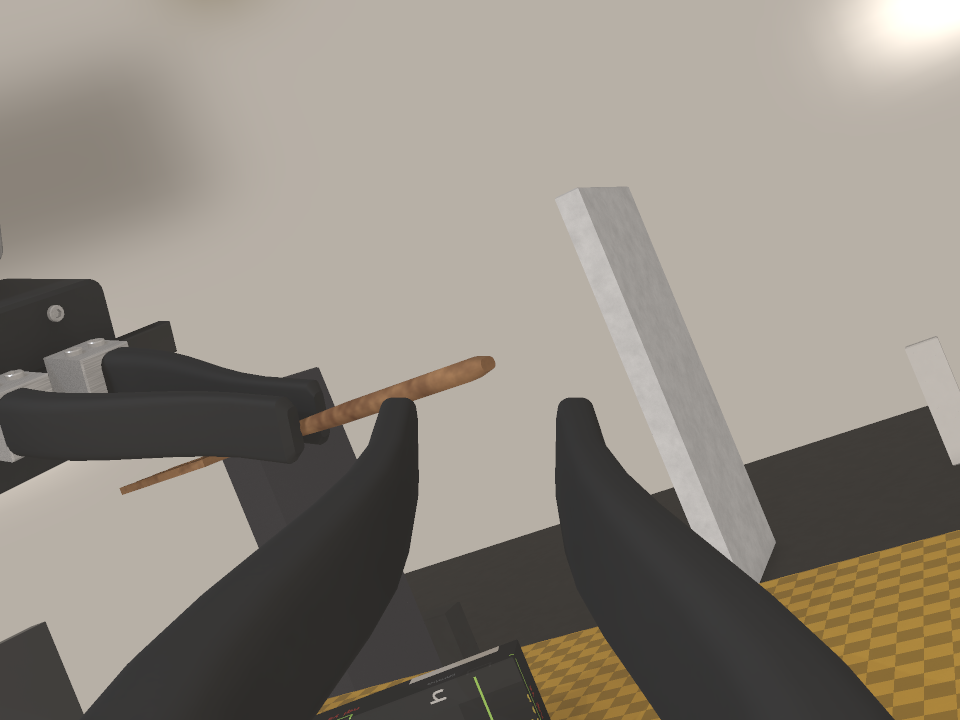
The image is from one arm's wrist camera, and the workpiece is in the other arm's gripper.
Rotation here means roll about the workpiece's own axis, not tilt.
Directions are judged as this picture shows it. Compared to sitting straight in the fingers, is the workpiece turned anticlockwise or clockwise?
Clockwise
